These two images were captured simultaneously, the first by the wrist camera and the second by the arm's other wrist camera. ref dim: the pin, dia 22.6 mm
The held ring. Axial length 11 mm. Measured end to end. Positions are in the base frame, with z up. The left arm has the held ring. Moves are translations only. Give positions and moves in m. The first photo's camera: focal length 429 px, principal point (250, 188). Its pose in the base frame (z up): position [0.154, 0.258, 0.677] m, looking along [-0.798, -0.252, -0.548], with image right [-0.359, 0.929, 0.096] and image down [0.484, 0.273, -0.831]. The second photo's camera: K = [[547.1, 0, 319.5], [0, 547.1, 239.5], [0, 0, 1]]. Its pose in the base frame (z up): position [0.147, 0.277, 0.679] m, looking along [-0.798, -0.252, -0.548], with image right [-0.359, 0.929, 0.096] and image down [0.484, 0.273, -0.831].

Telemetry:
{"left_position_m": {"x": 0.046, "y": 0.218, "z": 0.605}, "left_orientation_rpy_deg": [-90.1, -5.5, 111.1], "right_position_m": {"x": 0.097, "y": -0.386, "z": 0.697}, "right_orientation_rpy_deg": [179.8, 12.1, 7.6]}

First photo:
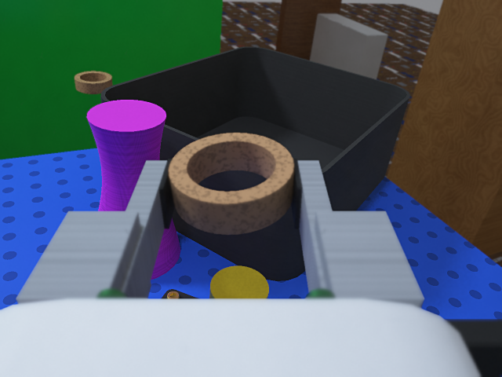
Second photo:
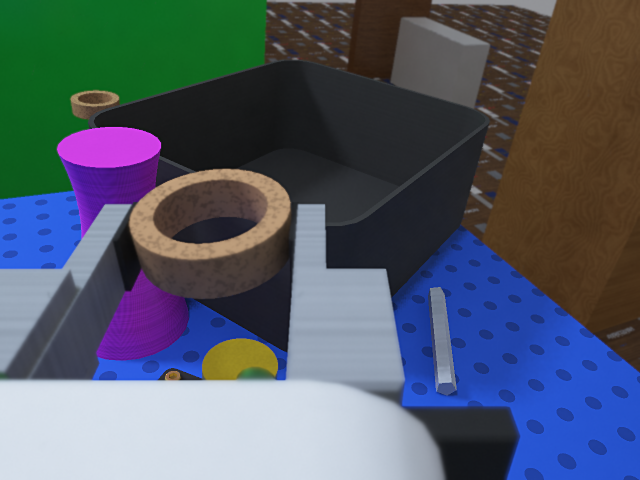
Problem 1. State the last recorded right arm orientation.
[179.8, 12.1, 7.6]

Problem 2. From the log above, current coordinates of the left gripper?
{"x": 0.046, "y": 0.218, "z": 0.605}

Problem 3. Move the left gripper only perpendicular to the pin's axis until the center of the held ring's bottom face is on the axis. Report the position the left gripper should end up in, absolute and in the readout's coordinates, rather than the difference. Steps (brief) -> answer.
Now at {"x": 0.046, "y": 0.218, "z": 0.605}
Move by {"x": -0.007, "y": 0.003, "z": 0.000}
x: 0.046 - 0.007 = 0.039
y: 0.218 + 0.003 = 0.221
z: 0.605 + 0.000 = 0.605
Answer: {"x": 0.039, "y": 0.221, "z": 0.605}
